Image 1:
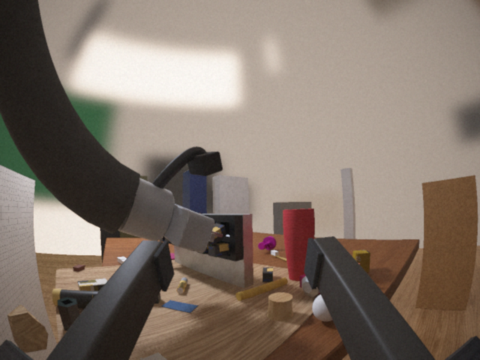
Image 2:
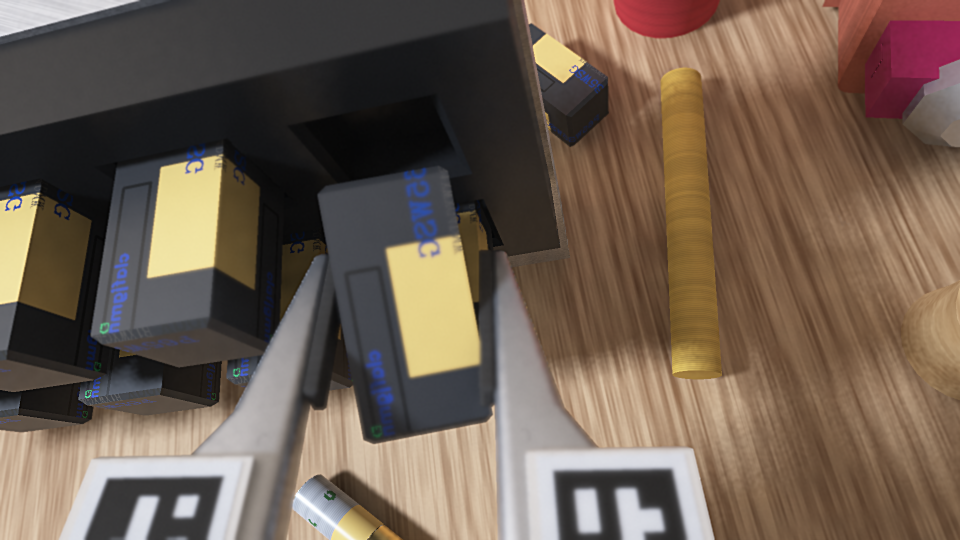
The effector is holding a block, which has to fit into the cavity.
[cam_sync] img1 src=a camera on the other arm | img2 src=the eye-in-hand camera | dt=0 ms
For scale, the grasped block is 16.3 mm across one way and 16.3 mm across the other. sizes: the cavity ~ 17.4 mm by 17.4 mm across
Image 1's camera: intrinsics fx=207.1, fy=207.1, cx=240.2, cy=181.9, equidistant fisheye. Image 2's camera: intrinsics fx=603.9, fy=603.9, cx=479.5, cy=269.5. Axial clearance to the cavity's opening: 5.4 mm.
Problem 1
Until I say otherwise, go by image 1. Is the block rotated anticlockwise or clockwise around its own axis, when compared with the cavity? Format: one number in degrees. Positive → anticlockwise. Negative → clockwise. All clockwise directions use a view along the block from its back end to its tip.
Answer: -11
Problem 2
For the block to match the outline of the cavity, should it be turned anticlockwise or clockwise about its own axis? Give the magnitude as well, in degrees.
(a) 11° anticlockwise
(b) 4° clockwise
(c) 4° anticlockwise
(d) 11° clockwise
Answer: a
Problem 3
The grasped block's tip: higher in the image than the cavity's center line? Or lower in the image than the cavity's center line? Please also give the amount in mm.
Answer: 0.1 mm higher
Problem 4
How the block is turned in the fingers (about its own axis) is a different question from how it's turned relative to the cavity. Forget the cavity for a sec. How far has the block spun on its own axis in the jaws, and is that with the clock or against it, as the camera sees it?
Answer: 3 degrees with the clock
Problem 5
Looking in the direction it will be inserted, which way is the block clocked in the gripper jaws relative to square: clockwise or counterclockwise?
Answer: Clockwise
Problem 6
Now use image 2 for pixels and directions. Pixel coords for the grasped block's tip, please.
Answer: (388, 184)
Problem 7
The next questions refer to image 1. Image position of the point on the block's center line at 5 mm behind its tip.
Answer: (219, 230)
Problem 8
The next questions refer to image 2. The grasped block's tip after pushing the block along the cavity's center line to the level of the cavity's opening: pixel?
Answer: (387, 151)
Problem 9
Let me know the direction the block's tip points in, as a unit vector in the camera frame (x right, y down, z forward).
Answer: [-0.18, -0.98, 0.00]
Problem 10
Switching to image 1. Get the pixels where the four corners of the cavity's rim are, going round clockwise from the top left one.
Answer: (220, 222), (228, 223), (228, 235), (220, 234)
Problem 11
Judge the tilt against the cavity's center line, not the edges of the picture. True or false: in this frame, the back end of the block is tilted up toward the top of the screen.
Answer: False
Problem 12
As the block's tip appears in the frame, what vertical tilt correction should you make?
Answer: Tip tilted down
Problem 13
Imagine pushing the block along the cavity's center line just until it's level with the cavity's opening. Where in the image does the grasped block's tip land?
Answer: (224, 228)
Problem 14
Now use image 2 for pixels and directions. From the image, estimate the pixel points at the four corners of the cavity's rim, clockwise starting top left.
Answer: (301, 129), (429, 102), (462, 171), (354, 191)
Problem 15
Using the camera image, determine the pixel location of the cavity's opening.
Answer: (387, 151)
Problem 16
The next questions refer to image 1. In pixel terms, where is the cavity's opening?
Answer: (224, 228)
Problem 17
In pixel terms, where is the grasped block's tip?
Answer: (221, 229)
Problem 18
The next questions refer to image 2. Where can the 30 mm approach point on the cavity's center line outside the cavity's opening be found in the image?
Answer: (396, 360)
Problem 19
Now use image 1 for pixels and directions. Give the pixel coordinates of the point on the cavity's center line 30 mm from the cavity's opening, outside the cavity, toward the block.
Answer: (207, 230)
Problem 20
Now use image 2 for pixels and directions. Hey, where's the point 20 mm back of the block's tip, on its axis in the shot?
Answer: (415, 327)
